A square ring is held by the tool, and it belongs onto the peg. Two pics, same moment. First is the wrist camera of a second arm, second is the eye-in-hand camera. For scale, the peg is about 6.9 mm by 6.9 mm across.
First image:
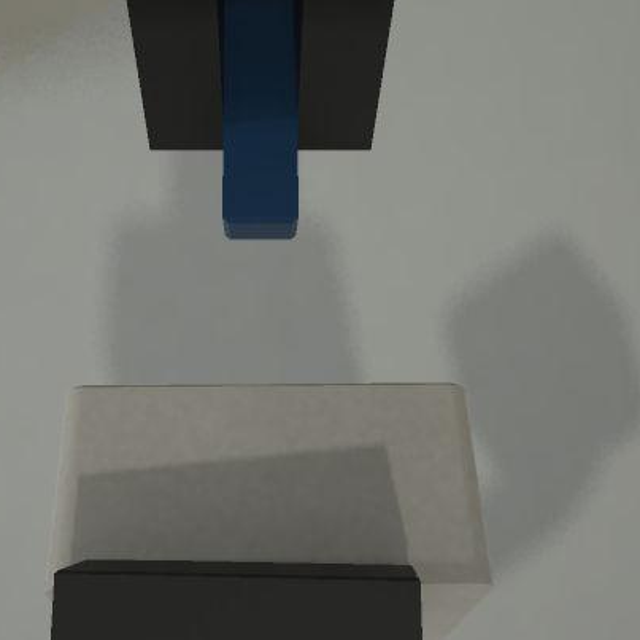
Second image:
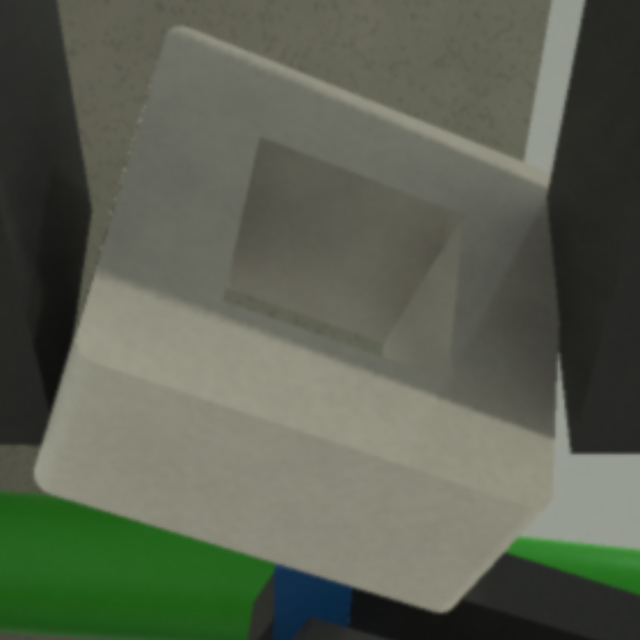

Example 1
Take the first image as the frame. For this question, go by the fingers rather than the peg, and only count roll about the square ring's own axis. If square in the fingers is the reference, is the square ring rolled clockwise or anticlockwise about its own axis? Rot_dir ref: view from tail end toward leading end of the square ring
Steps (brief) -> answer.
Across its leading end, its midline runs from (91, 454) to (434, 451)
Square in the fingers, that would run from (96, 461) to (436, 444)
So it's rolled about 7° clockwise
So: clockwise
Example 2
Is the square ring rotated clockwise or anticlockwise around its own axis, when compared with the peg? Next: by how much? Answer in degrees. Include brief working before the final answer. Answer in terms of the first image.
Across its leading end, its midline runs from (91, 454) to (434, 451)
Matched to the peg, that would run from (92, 455) to (434, 450)
So it's rolled about 1° clockwise
So: clockwise, 1°
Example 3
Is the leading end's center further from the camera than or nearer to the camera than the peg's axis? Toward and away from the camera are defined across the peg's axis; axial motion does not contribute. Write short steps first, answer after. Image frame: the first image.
The first image: leading end at (263, 453), peg at (260, 232)
The second image: leading end at (280, 386), peg at (317, 536)
Let g be the gap along the axis, d the offset away from the first image's camera, and s the offset to the right in the first image
s ≈ 0.3 mm
In the first image it looks 20.1 mm out along the axis: 0.97 g + 0.26 d = 20.1
In the second image it looks -3.5 mm across the axis (right is positive): -1.0 d - 0.06 s = -3.5
Solving: g = 19.8 mm, d = 3.5 mm
So: further
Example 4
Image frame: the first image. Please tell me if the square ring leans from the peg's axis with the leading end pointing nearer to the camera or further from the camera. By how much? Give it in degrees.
further, 18°
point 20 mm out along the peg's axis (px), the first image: (260, 453)
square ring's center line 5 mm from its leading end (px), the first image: (264, 508)
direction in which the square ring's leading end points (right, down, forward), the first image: [-0.01, -0.84, 0.55]
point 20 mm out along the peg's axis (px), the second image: (326, 387)
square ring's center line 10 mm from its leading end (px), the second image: (325, 302)
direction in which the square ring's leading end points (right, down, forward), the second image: [-0.35, 0.46, 0.81]
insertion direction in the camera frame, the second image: [-0.05, 0.54, 0.84]
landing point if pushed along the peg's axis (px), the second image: (278, 535)
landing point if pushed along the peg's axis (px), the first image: (263, 241)
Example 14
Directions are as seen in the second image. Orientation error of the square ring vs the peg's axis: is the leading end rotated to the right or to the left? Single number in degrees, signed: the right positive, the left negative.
-18
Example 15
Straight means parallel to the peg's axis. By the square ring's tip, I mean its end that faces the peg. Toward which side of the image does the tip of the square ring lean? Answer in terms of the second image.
Left
